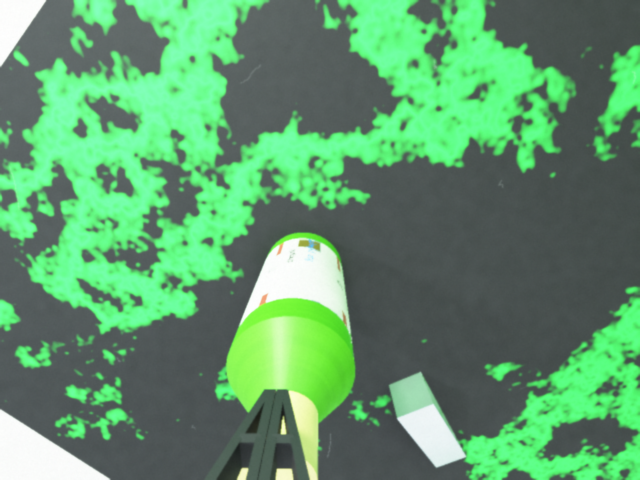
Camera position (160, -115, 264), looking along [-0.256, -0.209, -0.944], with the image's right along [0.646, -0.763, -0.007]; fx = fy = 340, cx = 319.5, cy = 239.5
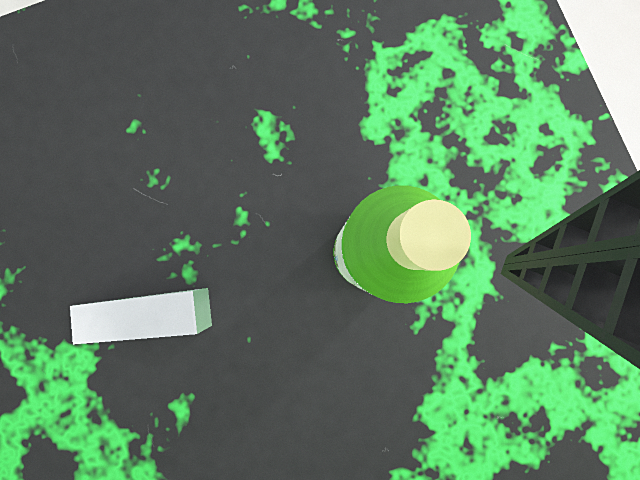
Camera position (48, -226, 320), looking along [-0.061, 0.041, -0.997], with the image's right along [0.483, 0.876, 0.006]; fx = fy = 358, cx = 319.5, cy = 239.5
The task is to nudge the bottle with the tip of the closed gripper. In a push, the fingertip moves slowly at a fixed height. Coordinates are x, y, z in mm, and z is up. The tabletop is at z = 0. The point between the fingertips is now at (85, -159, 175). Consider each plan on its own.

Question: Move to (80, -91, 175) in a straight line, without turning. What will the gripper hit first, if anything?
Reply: Nothing

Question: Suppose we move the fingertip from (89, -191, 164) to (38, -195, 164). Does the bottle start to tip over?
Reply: Yes.
